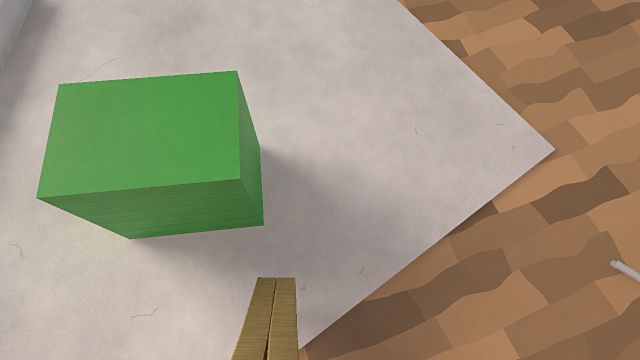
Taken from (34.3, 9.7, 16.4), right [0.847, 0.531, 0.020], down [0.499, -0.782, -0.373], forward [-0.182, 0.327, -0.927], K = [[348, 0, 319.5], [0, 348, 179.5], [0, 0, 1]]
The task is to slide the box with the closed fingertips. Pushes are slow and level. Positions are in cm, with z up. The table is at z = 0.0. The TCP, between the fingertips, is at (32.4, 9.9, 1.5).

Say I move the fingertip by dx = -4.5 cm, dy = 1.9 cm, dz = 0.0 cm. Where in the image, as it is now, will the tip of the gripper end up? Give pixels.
(218, 196)

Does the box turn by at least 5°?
Yes
